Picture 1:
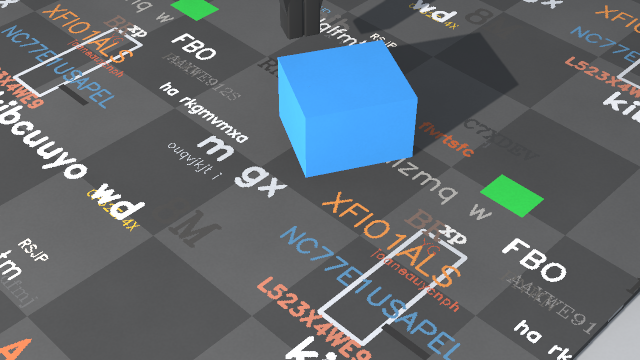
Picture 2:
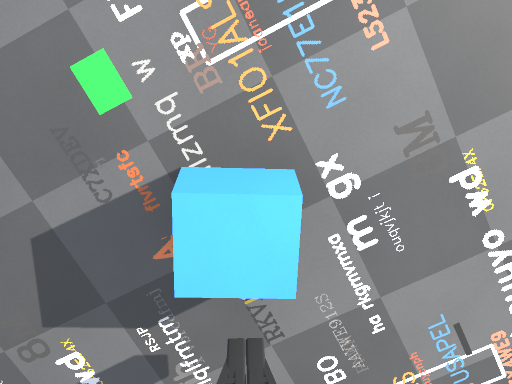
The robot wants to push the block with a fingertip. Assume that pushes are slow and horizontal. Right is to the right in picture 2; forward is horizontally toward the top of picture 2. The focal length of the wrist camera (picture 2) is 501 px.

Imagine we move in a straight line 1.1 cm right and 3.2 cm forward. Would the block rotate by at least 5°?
Yes.
